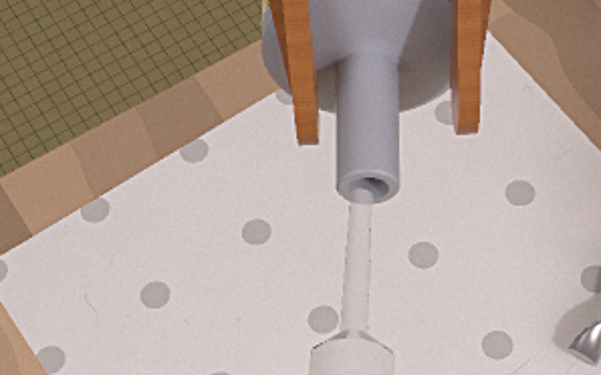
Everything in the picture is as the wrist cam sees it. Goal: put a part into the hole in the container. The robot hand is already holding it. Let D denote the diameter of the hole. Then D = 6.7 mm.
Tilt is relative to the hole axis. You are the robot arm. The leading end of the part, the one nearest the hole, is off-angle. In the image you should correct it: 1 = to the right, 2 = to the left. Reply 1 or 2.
2
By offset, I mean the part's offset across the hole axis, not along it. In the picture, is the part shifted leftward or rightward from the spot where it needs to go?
It's shifted leftward.
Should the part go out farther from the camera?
Yes
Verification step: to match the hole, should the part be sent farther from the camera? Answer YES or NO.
YES
